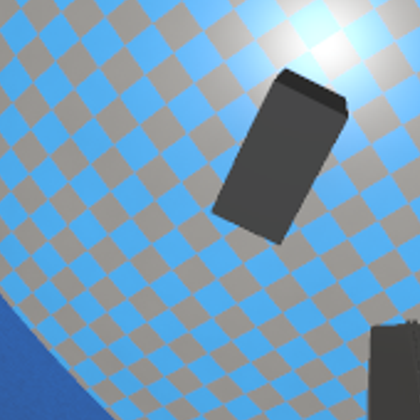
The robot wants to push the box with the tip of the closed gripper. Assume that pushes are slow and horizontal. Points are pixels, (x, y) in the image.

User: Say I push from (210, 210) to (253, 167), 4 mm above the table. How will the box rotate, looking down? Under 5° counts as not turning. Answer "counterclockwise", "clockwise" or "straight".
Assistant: straight
